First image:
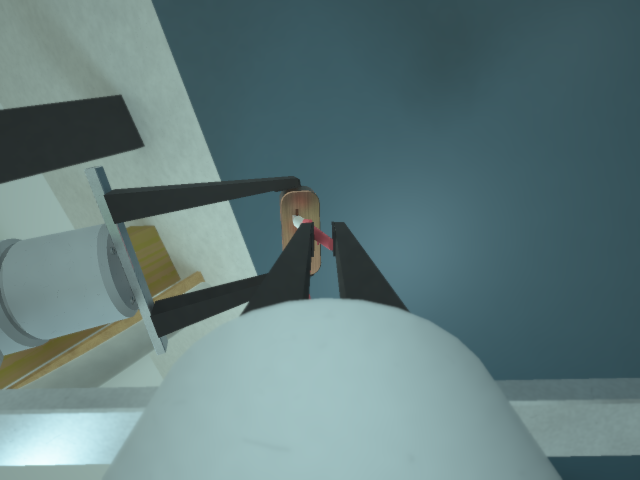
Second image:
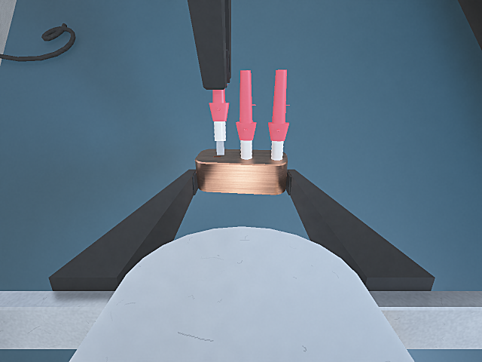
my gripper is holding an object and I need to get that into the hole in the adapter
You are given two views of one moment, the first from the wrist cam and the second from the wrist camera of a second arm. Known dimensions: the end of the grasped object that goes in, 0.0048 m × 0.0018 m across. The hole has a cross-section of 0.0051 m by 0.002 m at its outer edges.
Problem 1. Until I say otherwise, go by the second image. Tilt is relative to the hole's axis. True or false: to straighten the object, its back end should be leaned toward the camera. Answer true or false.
true

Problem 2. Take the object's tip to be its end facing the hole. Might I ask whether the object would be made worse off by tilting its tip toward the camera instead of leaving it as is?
Yes

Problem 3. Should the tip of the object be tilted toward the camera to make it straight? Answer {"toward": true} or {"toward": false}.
{"toward": false}

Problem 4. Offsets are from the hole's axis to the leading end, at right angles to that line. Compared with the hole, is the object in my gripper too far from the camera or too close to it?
It's too close to the camera.

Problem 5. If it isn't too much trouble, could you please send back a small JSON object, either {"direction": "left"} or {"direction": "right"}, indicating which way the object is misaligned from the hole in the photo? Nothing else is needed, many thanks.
{"direction": "right"}

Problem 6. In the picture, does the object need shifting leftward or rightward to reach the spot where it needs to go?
It needs shifting leftward.

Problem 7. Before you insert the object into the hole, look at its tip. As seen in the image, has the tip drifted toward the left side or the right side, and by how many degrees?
The left side, 2 degrees

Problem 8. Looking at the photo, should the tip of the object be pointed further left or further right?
It should be pointed further right.
